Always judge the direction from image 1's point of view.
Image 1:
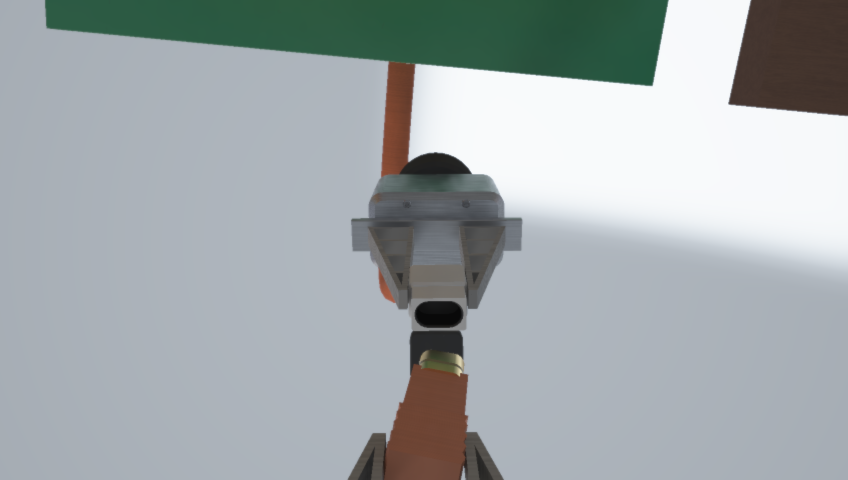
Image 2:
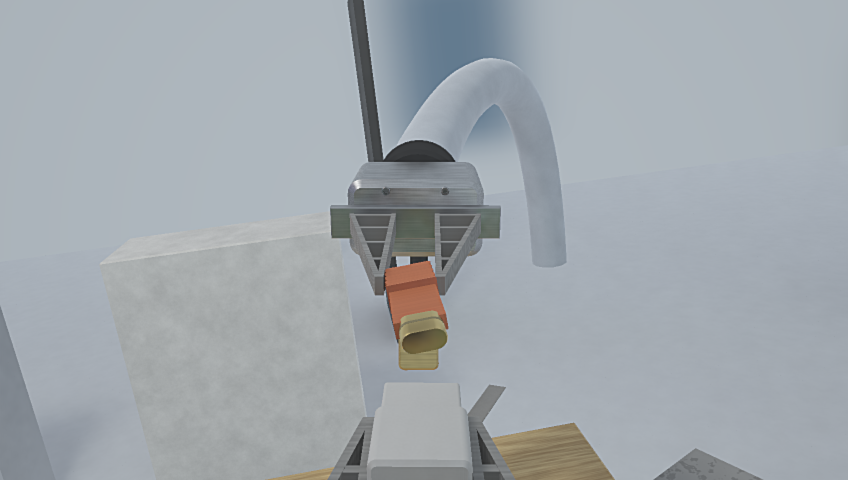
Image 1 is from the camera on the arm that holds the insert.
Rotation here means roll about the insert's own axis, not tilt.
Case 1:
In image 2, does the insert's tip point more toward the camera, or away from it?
toward
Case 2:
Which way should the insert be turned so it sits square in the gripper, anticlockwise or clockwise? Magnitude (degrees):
9 degrees anticlockwise
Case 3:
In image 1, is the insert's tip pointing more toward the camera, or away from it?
away
